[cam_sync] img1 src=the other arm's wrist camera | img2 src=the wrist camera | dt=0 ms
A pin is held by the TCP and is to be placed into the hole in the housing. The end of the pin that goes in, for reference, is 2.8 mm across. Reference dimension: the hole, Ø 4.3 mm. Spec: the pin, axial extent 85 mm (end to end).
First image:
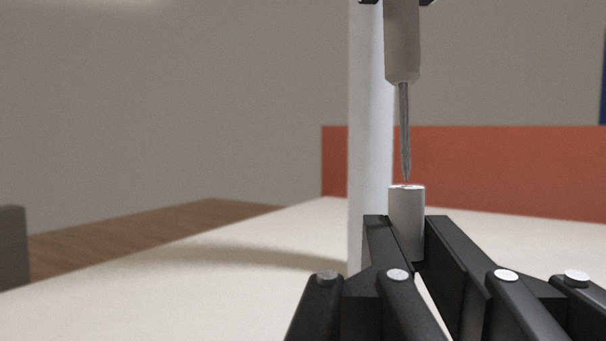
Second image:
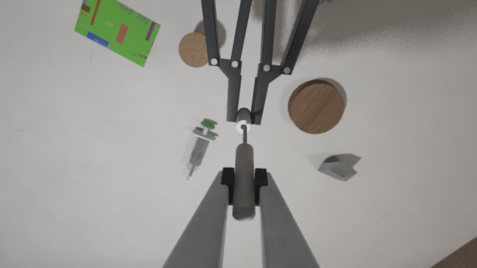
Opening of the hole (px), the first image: (406, 186)
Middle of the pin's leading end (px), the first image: (406, 181)
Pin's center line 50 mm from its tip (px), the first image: (401, 20)
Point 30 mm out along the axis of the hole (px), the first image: (407, 89)
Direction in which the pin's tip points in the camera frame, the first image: [0.02, 1.00, -0.07]
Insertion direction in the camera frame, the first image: [0.00, 1.00, 0.03]
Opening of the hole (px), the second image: (243, 127)
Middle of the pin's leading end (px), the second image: (245, 124)
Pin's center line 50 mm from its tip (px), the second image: (244, 168)
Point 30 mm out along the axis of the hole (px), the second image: (242, 147)
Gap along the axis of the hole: 1.6 mm
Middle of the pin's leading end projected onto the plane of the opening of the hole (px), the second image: (245, 123)
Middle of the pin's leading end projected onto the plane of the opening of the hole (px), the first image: (406, 187)
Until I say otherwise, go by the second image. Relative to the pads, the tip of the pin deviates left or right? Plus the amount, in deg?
Left, 0.4°
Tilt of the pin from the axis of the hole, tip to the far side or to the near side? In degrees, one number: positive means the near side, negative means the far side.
5.8
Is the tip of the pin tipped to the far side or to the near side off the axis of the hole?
Near side
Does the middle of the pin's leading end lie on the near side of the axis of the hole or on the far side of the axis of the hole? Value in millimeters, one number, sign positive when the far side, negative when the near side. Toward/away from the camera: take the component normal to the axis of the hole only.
-3.3
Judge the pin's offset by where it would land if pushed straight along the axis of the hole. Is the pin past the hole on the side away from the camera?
No
